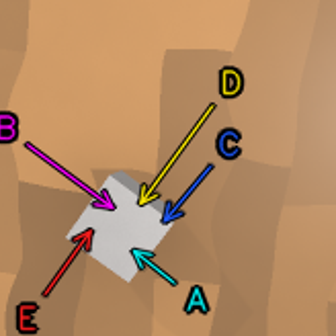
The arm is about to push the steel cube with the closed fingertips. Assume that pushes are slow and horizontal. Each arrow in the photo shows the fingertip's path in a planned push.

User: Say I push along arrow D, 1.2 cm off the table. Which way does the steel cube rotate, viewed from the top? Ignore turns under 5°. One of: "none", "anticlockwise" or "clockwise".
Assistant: none

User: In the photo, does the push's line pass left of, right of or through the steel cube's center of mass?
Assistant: Through it

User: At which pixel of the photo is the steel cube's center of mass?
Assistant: (124, 224)

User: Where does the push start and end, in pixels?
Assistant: From (212, 105) to (141, 203)
